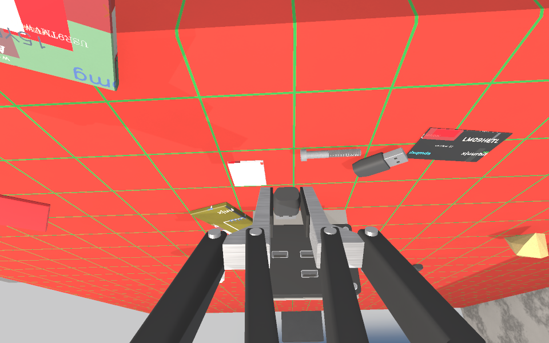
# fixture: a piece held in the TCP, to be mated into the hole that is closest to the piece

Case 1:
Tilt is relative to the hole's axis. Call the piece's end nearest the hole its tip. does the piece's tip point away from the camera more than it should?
yes

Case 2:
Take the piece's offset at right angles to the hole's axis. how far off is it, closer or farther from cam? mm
farther, 3 mm

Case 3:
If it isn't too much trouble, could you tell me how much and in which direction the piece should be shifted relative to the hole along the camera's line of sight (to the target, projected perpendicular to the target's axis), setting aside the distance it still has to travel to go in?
3 mm toward the camera

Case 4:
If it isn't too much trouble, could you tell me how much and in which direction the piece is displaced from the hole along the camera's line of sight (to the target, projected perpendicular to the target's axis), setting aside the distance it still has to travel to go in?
3 mm away from the camera

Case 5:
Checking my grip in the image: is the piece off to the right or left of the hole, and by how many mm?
Right, 2 mm

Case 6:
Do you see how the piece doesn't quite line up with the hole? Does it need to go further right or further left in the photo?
It needs to go further left.

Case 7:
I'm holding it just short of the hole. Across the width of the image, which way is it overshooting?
To the right.
